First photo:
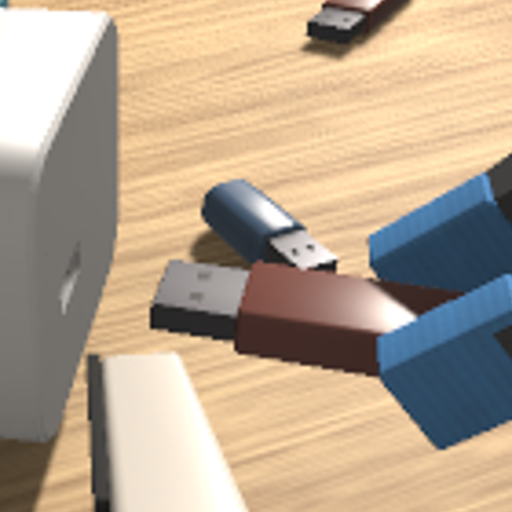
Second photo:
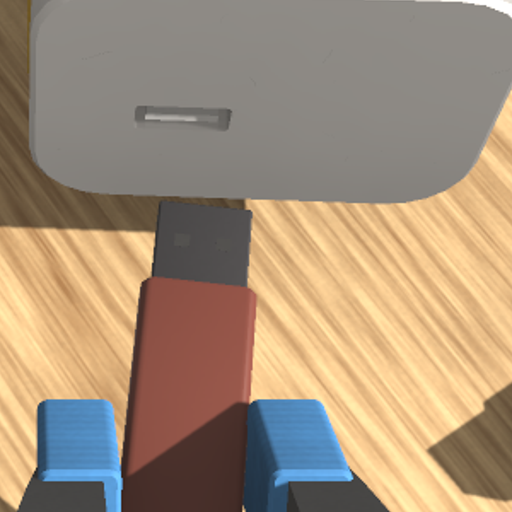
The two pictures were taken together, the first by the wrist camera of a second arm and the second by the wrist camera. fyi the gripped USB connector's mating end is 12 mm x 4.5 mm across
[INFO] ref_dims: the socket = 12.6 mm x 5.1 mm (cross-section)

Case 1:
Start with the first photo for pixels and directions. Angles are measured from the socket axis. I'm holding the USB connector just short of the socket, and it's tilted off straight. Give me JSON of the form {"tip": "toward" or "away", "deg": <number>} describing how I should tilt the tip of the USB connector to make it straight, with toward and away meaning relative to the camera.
{"tip": "toward", "deg": 3}
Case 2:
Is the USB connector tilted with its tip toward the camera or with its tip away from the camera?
It's tilted 3° with its tip away from the camera.
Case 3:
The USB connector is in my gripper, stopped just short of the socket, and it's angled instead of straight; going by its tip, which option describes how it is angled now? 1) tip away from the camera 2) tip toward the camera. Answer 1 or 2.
1
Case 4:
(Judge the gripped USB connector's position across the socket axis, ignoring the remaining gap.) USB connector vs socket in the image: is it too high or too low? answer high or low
low
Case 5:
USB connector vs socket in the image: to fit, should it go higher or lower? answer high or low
high
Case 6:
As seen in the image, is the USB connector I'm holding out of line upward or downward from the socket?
downward
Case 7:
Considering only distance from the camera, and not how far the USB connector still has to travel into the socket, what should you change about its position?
Move it closer to the camera
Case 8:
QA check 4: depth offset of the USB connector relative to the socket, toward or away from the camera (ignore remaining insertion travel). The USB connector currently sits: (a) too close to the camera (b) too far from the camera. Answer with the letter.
b
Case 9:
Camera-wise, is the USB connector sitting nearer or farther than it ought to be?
farther
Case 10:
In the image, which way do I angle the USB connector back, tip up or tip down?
Tip down
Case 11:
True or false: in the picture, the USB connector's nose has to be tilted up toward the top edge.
False
